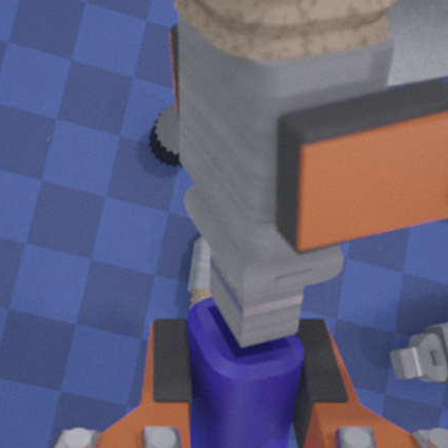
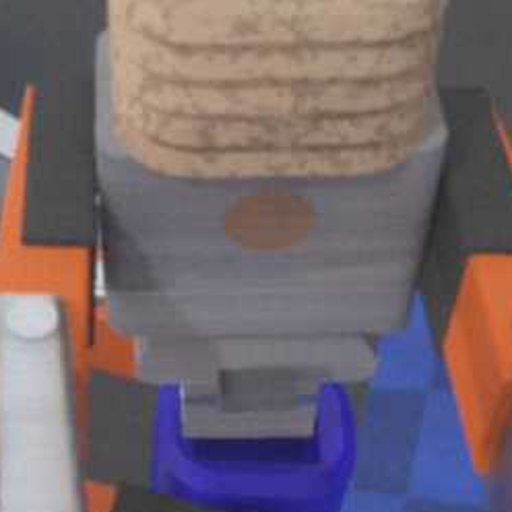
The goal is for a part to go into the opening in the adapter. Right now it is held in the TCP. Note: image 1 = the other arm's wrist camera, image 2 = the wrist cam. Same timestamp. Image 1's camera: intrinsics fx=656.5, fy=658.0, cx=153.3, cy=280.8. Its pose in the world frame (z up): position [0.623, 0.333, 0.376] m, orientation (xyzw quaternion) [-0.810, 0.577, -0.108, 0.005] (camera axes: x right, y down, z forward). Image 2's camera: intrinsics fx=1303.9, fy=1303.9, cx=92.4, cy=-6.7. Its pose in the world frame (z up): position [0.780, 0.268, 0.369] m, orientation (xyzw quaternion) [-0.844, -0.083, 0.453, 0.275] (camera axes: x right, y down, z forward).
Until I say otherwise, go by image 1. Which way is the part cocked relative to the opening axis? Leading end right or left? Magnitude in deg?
right, 0.9°
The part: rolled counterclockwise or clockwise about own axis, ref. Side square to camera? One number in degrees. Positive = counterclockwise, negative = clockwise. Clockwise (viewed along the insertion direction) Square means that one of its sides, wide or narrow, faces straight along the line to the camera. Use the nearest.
26.9
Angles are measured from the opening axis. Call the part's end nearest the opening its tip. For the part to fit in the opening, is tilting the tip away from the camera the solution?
No
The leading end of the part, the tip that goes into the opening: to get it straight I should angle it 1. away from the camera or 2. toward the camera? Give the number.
2
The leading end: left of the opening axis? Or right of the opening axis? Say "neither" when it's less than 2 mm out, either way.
neither
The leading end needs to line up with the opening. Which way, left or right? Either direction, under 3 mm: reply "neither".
neither
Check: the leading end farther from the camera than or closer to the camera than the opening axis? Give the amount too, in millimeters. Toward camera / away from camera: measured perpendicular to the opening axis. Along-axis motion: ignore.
closer, 2 mm
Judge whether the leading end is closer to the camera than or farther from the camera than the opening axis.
closer
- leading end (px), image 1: (251, 313)
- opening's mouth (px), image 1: (247, 326)
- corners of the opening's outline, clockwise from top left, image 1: (206, 306), (257, 297), (291, 346), (235, 358)
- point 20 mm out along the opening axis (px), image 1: (255, 244)
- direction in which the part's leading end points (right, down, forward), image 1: [0.04, 0.77, 0.64]
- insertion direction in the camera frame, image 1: [0.01, 0.80, 0.59]
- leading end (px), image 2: (243, 399)
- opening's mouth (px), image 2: (254, 420)
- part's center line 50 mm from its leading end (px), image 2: (260, 138)
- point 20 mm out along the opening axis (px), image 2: (270, 338)
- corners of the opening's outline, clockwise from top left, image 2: (191, 378), (313, 382), (321, 464), (193, 459)
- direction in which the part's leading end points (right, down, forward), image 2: [0.04, 0.76, 0.65]
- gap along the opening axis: 5 mm
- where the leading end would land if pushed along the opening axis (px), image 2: (240, 417)
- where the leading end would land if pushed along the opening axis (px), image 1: (249, 332)
